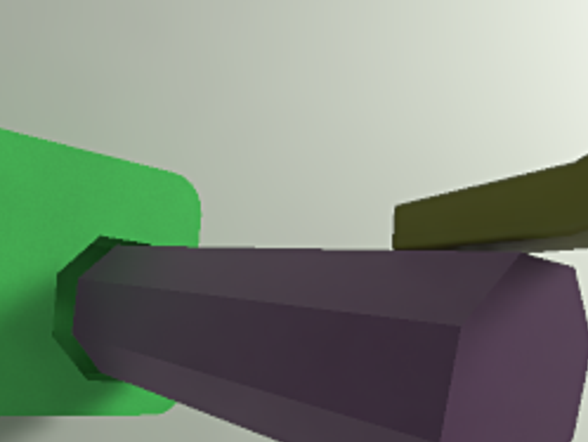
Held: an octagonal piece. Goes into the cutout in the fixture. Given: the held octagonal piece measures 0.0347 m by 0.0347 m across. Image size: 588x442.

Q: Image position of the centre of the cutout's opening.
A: (119, 311)
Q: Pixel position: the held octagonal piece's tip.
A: (131, 311)
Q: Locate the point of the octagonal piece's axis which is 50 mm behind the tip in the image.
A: (252, 335)
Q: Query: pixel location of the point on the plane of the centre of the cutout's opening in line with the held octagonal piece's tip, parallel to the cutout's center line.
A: (128, 311)
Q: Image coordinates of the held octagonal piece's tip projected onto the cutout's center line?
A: (122, 311)
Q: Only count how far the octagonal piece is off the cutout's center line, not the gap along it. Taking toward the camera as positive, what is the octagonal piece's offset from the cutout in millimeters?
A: -3 mm
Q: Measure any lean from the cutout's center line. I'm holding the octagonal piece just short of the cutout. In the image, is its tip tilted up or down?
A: Up
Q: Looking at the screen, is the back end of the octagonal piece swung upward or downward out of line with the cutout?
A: downward
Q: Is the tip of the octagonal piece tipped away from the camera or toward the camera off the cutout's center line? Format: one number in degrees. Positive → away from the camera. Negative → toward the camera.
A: +1
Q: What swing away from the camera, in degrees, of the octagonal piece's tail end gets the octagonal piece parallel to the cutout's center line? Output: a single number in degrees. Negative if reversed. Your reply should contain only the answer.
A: +1
